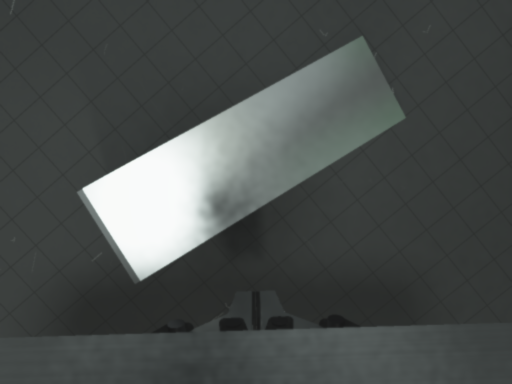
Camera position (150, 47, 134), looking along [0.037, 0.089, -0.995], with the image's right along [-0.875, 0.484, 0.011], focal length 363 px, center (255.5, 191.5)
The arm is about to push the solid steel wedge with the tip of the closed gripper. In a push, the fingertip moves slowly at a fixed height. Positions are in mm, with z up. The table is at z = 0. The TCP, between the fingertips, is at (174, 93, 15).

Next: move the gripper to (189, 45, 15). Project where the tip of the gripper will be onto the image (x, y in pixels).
(145, 209)

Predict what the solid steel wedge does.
It slides, and turns clockwise by about 25° (seen from above).
